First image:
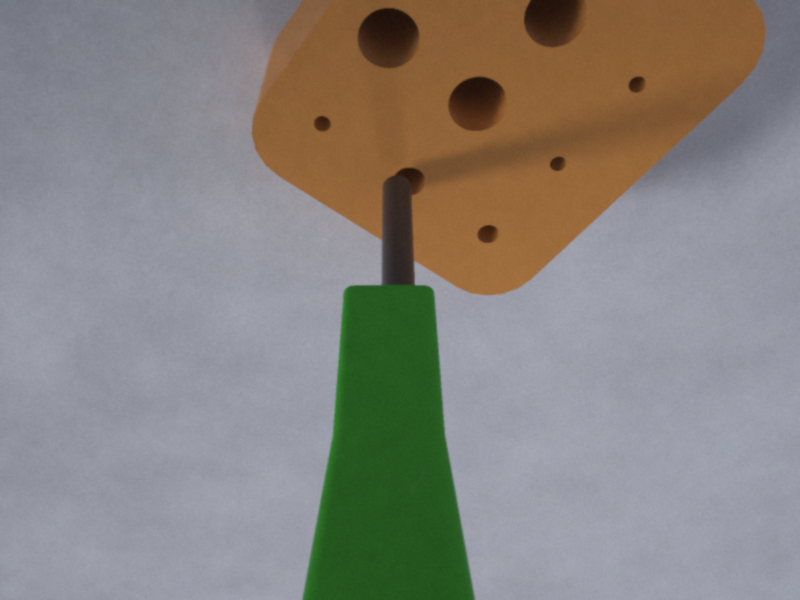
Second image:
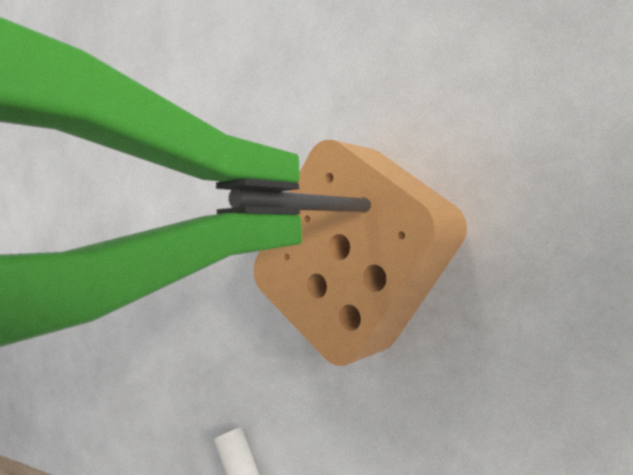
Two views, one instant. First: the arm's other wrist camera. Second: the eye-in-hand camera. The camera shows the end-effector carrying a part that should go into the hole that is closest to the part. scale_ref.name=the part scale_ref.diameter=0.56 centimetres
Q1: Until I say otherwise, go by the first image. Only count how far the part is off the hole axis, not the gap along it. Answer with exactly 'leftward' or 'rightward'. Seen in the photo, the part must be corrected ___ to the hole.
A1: rightward
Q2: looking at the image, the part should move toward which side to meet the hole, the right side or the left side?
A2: the right side
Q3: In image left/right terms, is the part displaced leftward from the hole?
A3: Yes
